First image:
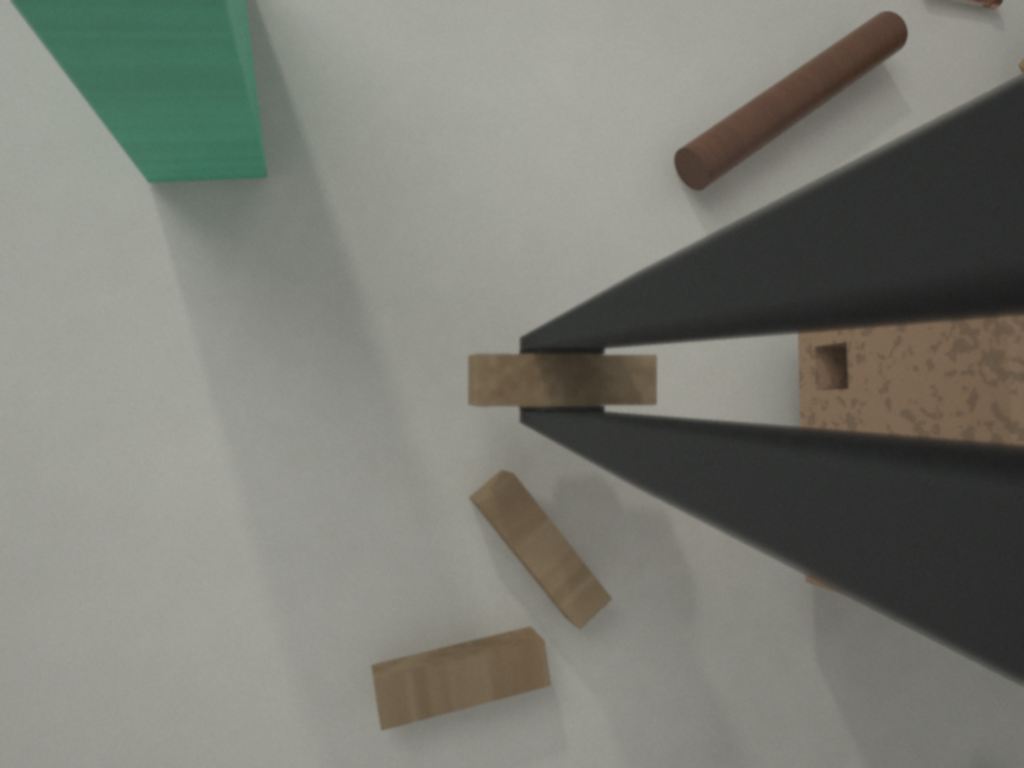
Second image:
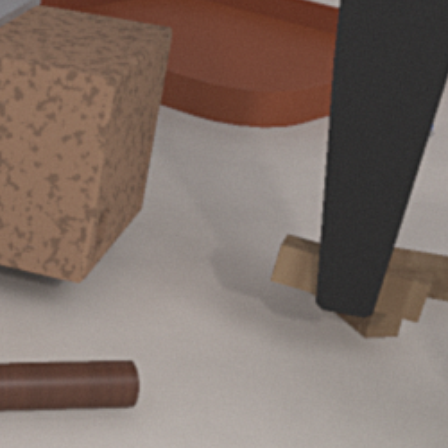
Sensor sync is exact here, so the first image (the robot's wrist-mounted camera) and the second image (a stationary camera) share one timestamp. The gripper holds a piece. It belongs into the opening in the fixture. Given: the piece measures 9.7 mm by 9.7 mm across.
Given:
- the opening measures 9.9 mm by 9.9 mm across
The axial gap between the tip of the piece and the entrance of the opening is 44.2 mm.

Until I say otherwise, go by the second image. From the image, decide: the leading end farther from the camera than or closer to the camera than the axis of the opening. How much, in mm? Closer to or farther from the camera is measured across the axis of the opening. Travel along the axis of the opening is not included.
2.1 mm farther

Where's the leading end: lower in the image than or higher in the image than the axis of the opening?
Higher

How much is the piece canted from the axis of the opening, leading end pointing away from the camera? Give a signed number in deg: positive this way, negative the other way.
-1

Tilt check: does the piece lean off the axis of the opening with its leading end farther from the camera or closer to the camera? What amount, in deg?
1° closer

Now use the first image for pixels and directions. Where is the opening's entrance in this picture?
(831, 367)

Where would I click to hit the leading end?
(647, 379)

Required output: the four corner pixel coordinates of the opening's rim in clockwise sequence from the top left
(814, 346), (846, 341), (848, 389), (816, 390)

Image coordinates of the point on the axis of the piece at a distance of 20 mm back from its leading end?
(550, 380)

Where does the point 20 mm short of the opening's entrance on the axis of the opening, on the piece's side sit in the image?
(750, 366)

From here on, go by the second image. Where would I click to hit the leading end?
(278, 257)

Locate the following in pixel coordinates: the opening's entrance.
(101, 227)

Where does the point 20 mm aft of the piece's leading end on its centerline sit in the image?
(360, 280)

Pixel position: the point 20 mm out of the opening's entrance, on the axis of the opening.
(178, 244)

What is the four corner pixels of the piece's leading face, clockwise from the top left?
(287, 233), (276, 269), (269, 280), (280, 244)

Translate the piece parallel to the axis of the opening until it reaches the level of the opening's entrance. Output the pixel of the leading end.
(105, 218)

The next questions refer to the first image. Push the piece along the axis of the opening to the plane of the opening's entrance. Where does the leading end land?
(836, 379)
